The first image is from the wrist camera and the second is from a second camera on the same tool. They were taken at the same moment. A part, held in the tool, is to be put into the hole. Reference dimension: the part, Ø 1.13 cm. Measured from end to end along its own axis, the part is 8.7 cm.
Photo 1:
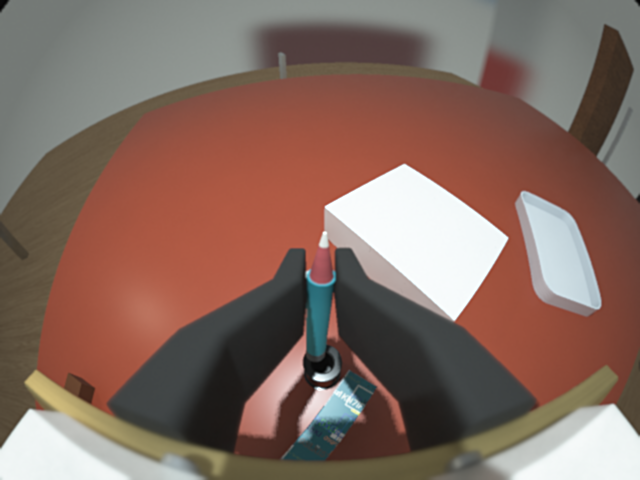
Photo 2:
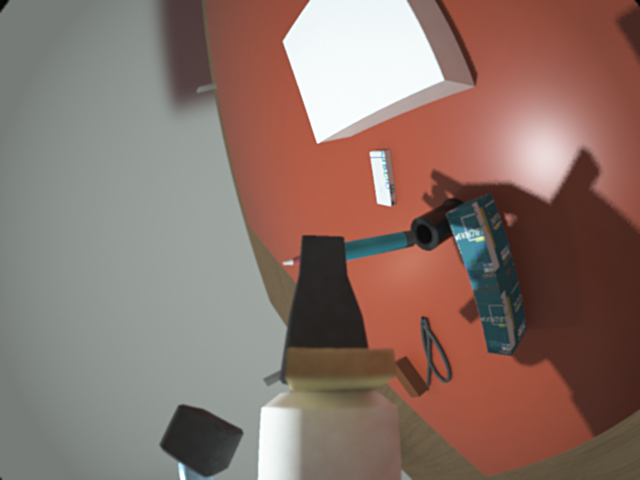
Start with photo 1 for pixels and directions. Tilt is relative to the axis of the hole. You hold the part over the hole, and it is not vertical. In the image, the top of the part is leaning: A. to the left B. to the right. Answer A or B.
B

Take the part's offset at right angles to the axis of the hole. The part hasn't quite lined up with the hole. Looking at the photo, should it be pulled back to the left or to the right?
It should be pulled back to the right.

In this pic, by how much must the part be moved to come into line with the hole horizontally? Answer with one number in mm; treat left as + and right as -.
-4 mm

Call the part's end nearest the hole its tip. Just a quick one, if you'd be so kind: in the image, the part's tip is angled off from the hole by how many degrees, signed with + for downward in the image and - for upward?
+14°

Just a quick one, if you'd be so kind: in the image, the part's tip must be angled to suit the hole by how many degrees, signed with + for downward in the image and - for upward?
-14°

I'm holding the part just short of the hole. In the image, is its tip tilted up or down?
Down

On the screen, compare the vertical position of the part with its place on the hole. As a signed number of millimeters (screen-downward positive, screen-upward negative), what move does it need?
+4 mm
